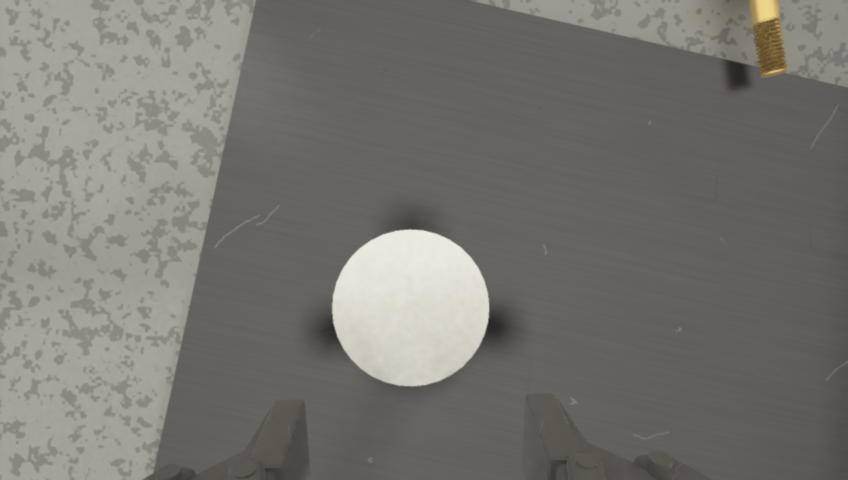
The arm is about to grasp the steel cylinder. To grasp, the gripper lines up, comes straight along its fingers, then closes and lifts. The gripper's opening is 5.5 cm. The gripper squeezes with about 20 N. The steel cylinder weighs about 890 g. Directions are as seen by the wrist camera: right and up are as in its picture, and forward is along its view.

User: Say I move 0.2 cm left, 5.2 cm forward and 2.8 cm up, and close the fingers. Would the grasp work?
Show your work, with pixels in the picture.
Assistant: Open fingertips: (333, 305) and (491, 301)
Their height above the table: 4.0 cm
Way in: clear.
The fingers overlap it by 2.4 cm from their tips.
Width at the pads: 4.8 cm
Once gripped, the pads press on it head-on.
Weight: about 890 g
Center of mass: (411, 297)
The pads can hold that.
Answer: Yes.
